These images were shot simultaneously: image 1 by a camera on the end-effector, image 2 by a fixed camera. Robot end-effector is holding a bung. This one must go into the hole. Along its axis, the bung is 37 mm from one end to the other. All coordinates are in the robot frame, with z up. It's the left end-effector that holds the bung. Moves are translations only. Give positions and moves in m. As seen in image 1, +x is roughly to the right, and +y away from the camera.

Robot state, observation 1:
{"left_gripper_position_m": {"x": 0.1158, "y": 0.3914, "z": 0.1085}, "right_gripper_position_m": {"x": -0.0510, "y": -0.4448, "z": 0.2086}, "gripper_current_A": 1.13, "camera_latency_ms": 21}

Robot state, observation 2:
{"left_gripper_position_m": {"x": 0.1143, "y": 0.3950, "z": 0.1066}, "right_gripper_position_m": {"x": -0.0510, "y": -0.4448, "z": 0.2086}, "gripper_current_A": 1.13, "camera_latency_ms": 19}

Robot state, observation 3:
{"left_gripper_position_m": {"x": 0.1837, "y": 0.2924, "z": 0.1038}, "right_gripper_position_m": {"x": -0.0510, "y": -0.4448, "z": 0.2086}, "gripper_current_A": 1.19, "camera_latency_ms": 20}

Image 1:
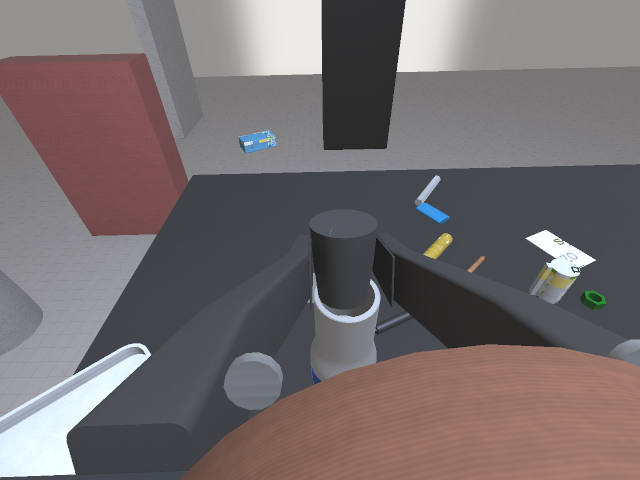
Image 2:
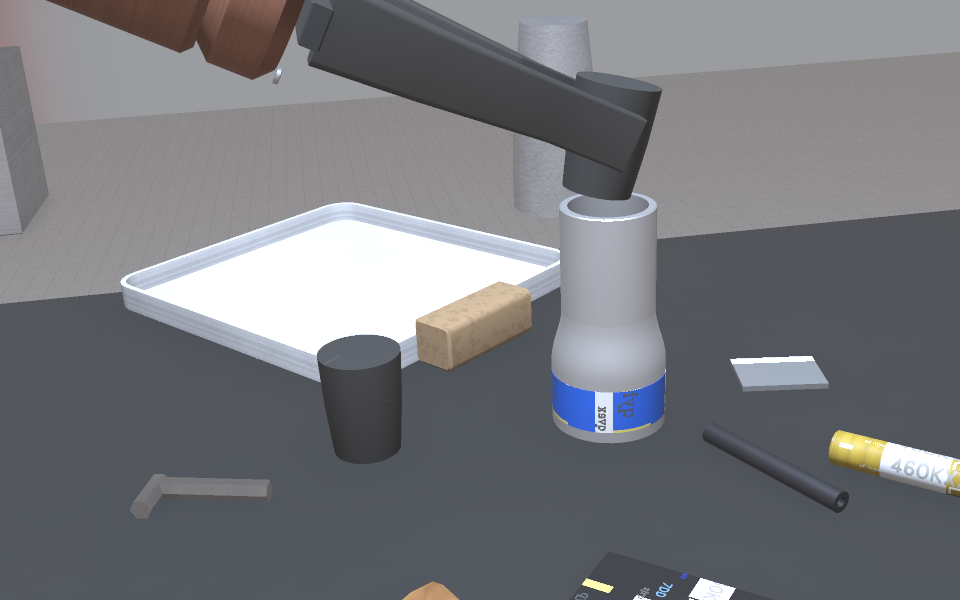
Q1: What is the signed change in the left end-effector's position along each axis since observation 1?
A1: {"x": 0.0679, "y": -0.0990, "z": -0.0047}
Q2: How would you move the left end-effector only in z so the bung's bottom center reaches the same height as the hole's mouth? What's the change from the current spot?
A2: {"x": 0.0000, "y": 0.0000, "z": -0.0047}
